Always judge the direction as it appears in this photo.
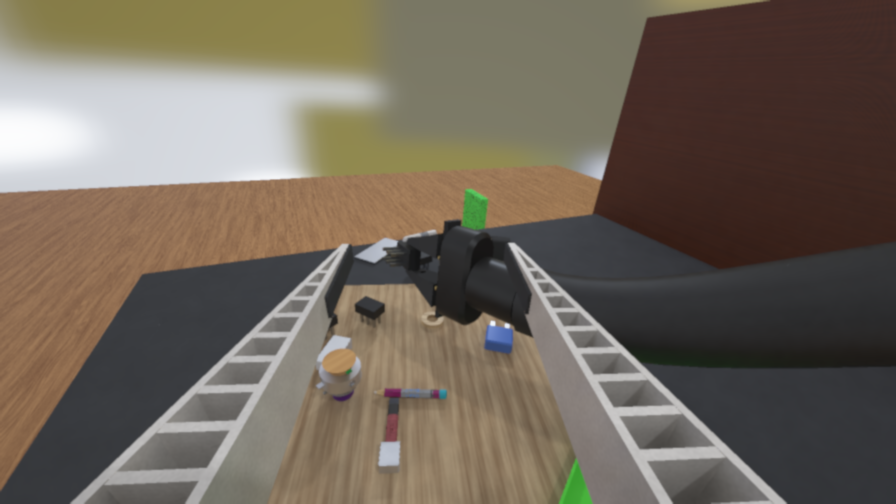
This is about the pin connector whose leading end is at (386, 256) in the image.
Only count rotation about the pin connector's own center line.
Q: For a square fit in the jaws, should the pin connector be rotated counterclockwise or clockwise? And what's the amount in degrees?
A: 0 degrees
